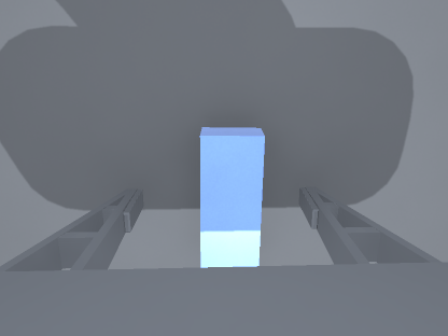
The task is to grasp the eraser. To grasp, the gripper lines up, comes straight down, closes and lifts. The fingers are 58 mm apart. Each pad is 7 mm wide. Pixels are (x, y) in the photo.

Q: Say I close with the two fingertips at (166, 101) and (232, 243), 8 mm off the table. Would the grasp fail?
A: Yes.
